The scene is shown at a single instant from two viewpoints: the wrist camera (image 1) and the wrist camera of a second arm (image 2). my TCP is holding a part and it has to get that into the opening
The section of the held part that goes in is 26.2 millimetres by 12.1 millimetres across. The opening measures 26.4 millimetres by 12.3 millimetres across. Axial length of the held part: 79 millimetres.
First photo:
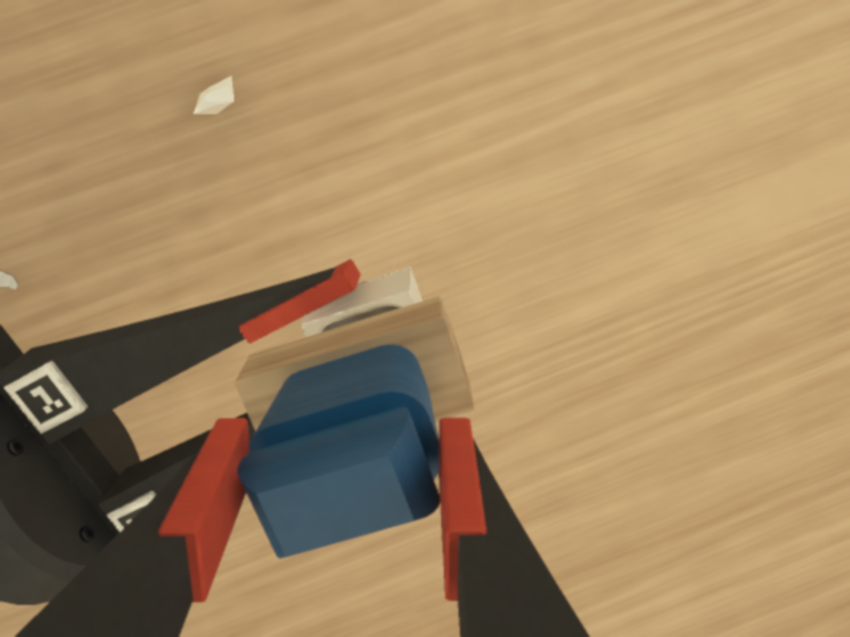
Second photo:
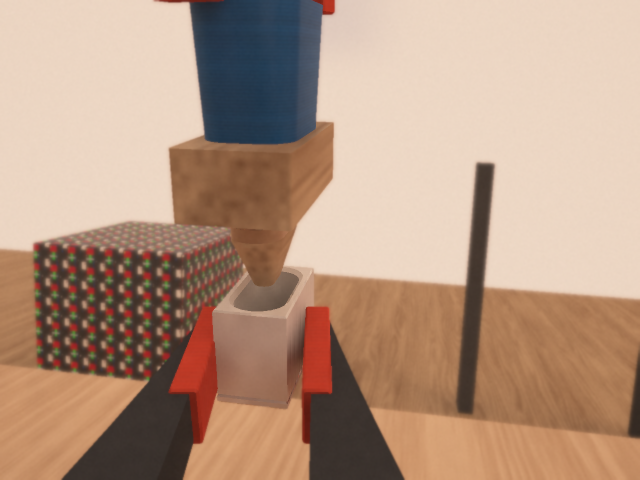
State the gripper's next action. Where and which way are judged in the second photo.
It's lined up and straight, so guide it straight in.
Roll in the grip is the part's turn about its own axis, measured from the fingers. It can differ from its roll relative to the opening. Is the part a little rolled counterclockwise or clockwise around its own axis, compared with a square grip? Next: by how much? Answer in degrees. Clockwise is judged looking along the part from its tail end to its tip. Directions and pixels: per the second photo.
counterclockwise, 18 degrees
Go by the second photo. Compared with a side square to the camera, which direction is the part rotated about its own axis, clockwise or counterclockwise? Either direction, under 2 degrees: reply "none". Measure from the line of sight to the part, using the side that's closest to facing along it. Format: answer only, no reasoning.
clockwise
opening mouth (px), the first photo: (365, 335)
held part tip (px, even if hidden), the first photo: (365, 338)
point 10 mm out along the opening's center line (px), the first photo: (363, 349)
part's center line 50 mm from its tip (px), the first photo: (349, 427)
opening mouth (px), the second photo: (267, 286)
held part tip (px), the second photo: (267, 278)
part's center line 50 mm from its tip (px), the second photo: (262, 64)
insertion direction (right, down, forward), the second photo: [-0.01, 0.95, 0.31]
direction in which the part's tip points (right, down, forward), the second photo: [-0.01, 0.95, 0.31]
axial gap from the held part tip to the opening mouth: 2 mm
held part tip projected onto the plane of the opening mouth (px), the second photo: (267, 286)
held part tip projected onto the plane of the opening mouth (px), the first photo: (365, 335)
